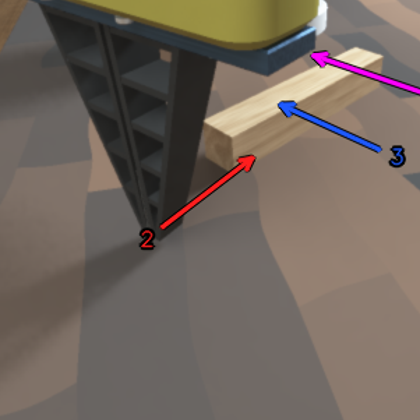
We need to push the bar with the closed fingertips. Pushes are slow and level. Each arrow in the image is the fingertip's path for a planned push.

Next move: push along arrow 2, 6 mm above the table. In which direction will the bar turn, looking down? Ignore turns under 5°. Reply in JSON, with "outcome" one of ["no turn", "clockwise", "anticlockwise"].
{"outcome": "no turn"}
